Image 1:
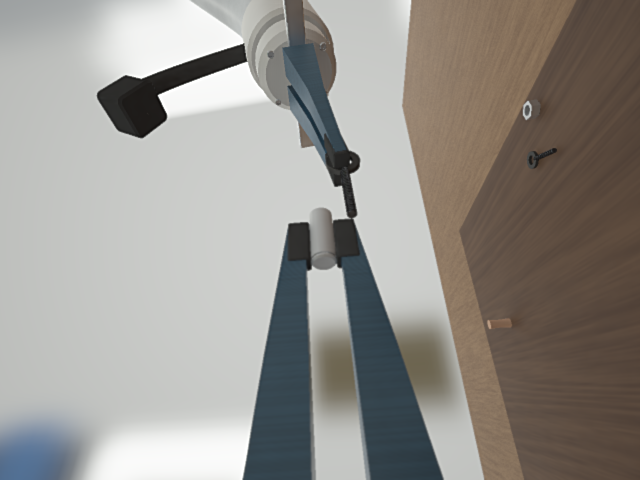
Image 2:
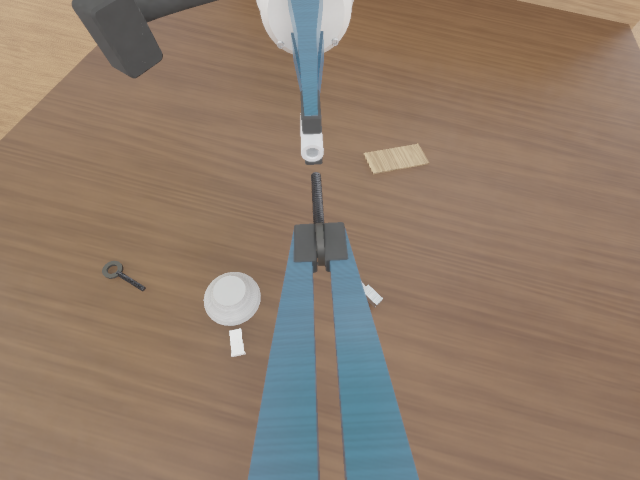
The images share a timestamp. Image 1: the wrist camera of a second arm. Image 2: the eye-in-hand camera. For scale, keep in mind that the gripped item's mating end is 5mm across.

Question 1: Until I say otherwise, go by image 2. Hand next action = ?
Move the gripped item 1.1 mm left and 14.0 mm toward the camera. Then push it straight in.
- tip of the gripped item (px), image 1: [352, 214]
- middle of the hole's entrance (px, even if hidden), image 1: [320, 215]
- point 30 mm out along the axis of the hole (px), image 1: [317, 173]
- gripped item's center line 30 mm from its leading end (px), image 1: [344, 172]
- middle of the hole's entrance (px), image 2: [312, 153]
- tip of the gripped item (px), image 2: [315, 175]
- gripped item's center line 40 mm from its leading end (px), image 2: [320, 246]
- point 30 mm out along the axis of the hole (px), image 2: [315, 207]
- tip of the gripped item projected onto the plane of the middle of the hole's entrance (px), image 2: [315, 175]
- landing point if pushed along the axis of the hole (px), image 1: [352, 215]
